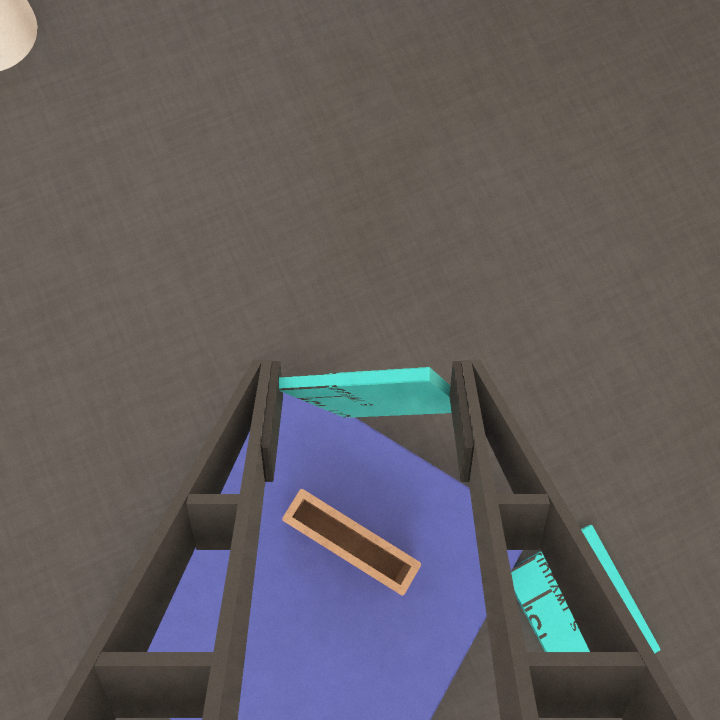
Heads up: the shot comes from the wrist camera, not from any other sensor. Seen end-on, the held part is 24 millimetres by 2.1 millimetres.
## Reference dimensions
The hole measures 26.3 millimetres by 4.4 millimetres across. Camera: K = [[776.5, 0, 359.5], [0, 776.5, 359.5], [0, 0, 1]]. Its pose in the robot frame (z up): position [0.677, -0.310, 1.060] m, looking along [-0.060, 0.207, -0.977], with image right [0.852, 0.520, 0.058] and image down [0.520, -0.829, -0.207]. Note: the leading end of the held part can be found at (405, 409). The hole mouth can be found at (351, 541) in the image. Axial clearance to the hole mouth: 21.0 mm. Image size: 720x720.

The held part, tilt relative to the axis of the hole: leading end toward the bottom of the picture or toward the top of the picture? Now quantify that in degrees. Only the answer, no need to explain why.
0 deg

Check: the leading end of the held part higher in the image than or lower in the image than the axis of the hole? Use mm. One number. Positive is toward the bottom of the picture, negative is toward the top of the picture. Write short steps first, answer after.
Leading end at (405, 409), hole at (351, 541)
Gap along the axis ≈ 21.0 mm
Pushed straight in, it lands at (394, 423)
Its miss has a component of 117.9 px toward the top of the picture
Scale that way ≈ 4.8 px/mm
Offset = 117.9 / 4.8 = 24.6 mm
Answer: -24.6

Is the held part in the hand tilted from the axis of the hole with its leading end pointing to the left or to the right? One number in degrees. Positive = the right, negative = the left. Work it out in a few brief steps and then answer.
Leading end at (405, 409)
30 mm back along its center line: (354, 381)
If it were straight, that would be at (428, 380)
The difference has a component of 72.1 px to the left
At about 6.6 px/mm, that's 72.1 / 6.6 = 10.9 mm
Its rear end leans asin(10.9 / 30) = 21° that way, so its leading end points to the right
Answer: 21

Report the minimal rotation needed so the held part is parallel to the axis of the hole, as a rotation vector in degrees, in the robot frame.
[-11, 18, 0]

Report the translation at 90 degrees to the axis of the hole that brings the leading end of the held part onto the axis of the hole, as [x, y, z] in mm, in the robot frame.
[5.1, -25.7, 0.0]

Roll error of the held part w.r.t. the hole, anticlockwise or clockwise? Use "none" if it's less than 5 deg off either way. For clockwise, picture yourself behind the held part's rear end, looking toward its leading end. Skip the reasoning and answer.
Anticlockwise

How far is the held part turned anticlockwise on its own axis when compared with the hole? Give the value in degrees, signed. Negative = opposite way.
31

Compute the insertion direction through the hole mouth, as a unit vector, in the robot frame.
[0.00, 0.00, -1.00]

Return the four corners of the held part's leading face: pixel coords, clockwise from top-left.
(344, 407), (468, 401), (468, 412), (344, 417)

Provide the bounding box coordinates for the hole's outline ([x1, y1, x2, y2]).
[292, 498, 411, 585]
